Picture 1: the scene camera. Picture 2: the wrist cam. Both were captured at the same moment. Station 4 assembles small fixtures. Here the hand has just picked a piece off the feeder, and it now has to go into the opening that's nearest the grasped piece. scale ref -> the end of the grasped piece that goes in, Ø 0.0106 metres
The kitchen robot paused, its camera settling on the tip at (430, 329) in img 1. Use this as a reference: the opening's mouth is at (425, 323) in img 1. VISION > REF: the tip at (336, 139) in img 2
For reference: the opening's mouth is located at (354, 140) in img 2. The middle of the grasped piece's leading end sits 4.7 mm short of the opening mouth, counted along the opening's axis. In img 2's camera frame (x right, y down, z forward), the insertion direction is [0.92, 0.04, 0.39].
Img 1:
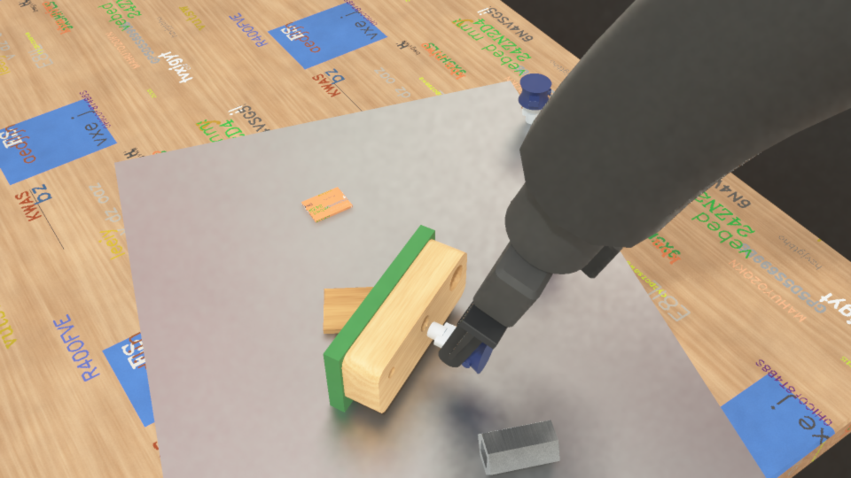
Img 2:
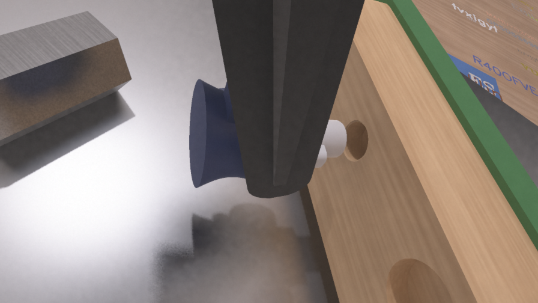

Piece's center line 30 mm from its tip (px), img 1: (473, 348)
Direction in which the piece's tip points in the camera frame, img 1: [-0.88, -0.38, 0.29]
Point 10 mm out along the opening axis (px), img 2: (324, 139)
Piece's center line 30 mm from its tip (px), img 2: (234, 135)
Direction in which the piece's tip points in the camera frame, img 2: [0.93, 0.02, 0.36]
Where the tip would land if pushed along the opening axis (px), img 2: (350, 139)
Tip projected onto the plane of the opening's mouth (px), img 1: (424, 326)
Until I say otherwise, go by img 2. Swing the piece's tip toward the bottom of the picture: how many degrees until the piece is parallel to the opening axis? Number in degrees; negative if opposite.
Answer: +1
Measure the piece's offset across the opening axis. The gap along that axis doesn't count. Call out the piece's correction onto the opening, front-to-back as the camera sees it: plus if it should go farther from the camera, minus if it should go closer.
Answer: -2.0 mm
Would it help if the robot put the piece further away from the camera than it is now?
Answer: No
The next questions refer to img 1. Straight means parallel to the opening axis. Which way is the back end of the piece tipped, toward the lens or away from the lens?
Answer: Away from the lens
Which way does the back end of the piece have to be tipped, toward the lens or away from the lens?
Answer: Toward the lens
